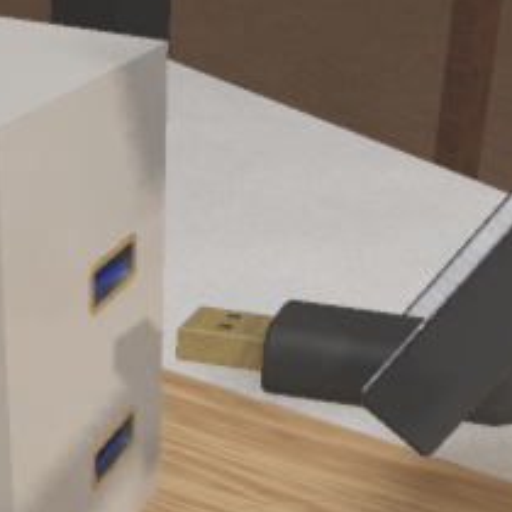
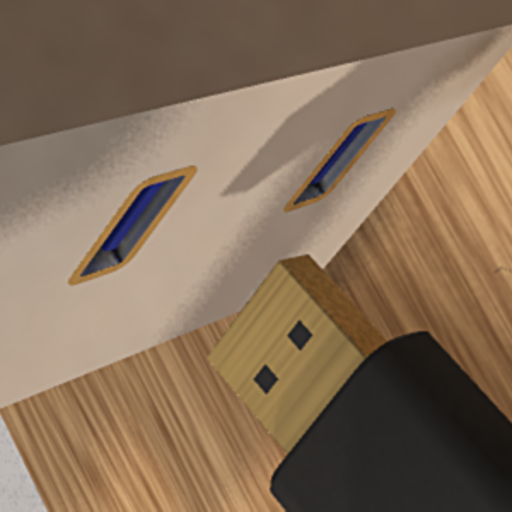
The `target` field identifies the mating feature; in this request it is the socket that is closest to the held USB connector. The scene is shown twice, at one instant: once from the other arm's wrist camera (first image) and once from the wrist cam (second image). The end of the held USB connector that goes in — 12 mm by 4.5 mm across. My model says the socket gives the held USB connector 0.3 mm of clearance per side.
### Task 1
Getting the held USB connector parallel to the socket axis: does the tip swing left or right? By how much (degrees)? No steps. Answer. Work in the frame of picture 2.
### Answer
5° right
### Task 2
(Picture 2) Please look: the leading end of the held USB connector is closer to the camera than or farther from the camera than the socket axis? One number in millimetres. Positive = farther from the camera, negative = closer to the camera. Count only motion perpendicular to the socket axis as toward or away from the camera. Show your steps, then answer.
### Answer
Picture 2: tip at (256, 304), socket at (132, 226)
Picture 1: tip at (187, 331), socket at (113, 273)
Let g be the gap along the axis, d the offset away from picture 2's camera, and s the offset to the right in picture 2
s ≈ 4.6 mm
In picture 2 it looks 11.7 mm out along the axis: 0.94 g + 0.34 d - 0.01 s = 11.7
In picture 1 it looks 5.9 mm across the axis (down is positive): 0.95 d + 0.32 s = 5.9
Solving: g = 10.8 mm, d = 4.7 mm
So: 4.7
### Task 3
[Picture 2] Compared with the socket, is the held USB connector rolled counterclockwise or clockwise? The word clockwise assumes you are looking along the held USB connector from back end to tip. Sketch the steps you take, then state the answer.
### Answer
Across its tip, its midline runs from (219, 353) to (294, 255)
Matched to the socket, that would run from (228, 350) to (286, 257)
So it's rolled about 11° clockwise
So: Clockwise
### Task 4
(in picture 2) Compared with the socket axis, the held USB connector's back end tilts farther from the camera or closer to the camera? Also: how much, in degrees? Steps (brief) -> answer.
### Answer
If it were straight, the held USB connector would be seen about 75° from end-on
It's seen about 71° from end-on
Its back end leans 75 - 71 = 4° closer to the camera, so its tip points farther from the camera
So: 4° closer
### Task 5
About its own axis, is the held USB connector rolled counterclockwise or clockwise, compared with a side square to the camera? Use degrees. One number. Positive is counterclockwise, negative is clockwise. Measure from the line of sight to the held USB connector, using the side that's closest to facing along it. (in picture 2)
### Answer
32
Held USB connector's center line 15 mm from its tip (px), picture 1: (296, 347)
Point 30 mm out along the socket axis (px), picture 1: (327, 313)
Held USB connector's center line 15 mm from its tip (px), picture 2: (368, 433)
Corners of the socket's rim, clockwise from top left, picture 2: (142, 186), (187, 173), (122, 262), (77, 277)
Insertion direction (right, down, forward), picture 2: [-0.61, -0.73, 0.30]
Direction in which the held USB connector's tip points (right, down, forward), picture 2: [-0.67, -0.65, 0.36]
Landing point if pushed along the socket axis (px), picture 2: (186, 209)
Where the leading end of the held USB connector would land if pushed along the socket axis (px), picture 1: (113, 316)
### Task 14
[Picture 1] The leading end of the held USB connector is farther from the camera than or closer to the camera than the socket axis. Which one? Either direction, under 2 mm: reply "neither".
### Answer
Farther
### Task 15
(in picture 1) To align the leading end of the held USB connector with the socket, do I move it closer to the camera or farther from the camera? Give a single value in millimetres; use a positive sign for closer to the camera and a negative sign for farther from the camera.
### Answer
3.0
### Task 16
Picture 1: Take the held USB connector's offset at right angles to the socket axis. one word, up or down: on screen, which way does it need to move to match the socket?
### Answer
up
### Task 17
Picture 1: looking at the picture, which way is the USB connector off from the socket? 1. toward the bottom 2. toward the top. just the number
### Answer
1
